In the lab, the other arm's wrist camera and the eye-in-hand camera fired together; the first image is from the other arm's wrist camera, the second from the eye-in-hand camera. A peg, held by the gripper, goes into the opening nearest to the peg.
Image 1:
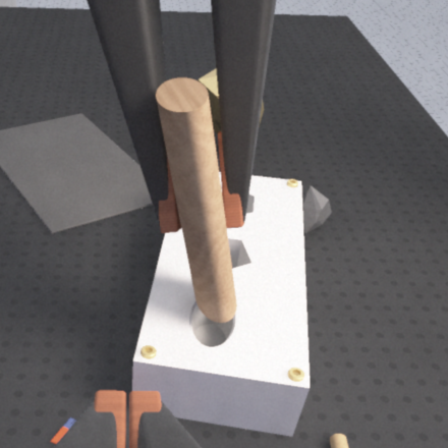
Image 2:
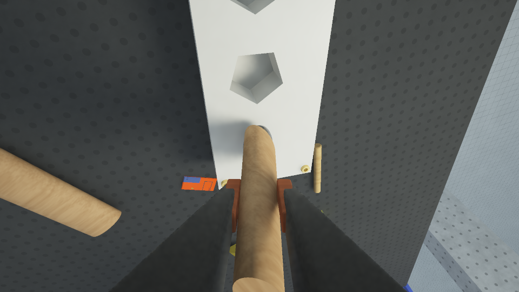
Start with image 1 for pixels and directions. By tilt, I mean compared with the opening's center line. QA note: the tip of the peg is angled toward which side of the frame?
Right
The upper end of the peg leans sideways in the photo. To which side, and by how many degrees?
Left, 14°
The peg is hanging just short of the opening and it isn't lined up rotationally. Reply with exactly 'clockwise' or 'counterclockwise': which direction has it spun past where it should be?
counterclockwise
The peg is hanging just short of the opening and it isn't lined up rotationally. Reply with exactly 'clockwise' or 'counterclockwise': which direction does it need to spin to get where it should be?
clockwise
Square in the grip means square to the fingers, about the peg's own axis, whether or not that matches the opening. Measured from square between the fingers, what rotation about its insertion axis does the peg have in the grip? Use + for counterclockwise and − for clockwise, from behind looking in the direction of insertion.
20°
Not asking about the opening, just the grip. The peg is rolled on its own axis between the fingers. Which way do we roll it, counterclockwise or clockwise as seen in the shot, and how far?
Clockwise, 20°
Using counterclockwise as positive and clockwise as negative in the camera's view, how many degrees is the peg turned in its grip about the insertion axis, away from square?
+20°
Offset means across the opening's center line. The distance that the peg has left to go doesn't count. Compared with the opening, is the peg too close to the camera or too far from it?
Too far
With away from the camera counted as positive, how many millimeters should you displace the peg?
-6 mm
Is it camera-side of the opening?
No.
